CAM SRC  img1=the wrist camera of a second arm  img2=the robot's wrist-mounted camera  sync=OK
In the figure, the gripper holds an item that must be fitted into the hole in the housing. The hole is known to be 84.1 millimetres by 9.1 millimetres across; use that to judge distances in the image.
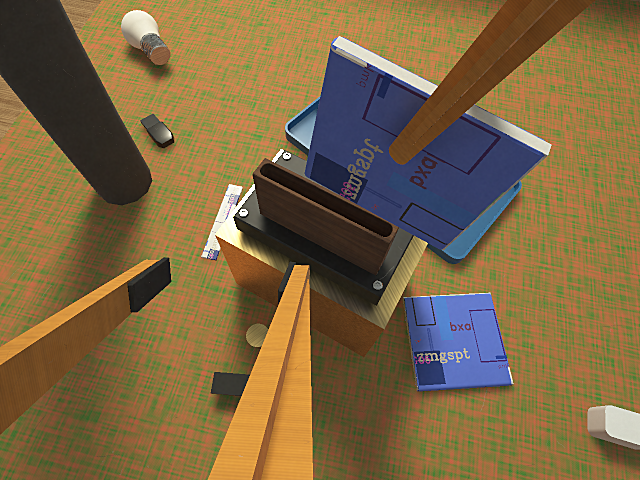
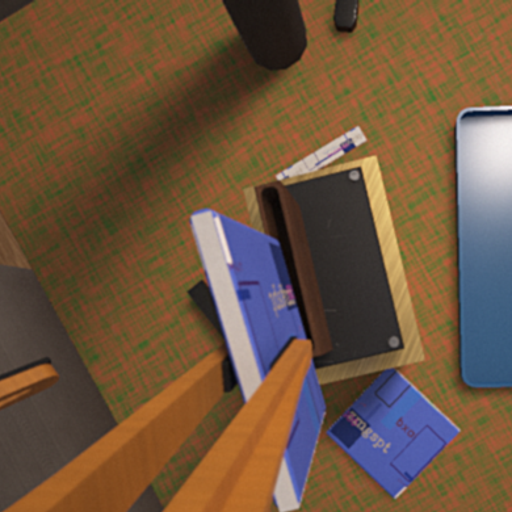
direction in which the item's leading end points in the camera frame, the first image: [-0.15, 0.40, 0.90]
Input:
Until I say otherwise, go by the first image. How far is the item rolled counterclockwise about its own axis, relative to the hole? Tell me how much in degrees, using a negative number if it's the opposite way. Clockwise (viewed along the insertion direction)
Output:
1.7
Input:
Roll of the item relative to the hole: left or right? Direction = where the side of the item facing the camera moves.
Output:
right
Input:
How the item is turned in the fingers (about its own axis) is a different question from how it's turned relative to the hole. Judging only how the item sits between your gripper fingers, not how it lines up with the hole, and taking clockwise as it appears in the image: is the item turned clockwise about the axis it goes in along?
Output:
No
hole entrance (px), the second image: (286, 270)
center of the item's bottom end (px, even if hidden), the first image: (374, 208)
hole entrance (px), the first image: (324, 198)
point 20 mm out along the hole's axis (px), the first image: (325, 178)
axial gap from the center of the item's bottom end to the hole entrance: 14.4 mm
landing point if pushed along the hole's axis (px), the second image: (301, 327)
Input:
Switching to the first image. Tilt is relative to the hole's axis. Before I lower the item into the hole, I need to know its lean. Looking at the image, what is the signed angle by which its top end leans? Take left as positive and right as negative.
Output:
-6.8°
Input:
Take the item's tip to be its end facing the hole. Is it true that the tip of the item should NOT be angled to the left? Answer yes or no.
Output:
yes
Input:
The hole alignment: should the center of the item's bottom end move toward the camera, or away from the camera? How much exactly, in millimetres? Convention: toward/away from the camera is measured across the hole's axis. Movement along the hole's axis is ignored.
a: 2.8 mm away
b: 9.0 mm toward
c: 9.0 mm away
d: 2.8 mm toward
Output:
c
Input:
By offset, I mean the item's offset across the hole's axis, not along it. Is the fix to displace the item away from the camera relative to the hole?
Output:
Yes
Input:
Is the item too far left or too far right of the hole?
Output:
right
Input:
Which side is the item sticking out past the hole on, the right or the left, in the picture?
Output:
right
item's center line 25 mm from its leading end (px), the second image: (285, 335)
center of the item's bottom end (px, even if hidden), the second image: (295, 328)
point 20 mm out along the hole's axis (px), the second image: (276, 264)
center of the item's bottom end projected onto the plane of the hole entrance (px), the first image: (370, 221)
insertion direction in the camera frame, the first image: [-0.03, 0.43, 0.90]
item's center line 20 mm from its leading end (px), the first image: (385, 188)
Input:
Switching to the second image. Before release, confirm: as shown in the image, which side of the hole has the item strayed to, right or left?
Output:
Right
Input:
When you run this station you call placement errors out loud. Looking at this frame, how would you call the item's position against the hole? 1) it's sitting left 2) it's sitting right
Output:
2
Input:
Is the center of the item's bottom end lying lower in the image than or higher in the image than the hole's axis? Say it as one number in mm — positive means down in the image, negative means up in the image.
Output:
28.1
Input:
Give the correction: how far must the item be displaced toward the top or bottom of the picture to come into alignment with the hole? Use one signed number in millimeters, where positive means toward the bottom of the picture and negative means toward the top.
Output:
-28.1 mm
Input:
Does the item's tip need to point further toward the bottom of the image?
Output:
Yes
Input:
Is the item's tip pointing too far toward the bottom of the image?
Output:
No
